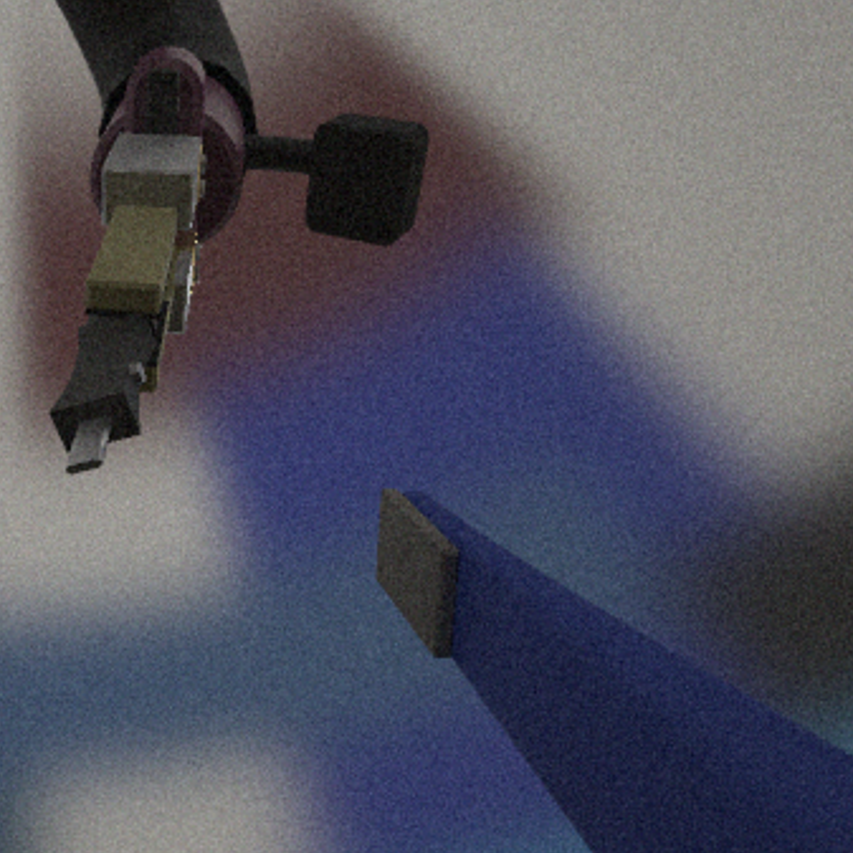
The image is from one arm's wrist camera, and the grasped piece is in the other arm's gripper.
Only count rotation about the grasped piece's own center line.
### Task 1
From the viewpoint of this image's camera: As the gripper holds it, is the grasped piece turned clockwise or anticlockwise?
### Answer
Anticlockwise
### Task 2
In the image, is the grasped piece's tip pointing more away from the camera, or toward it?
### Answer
Toward
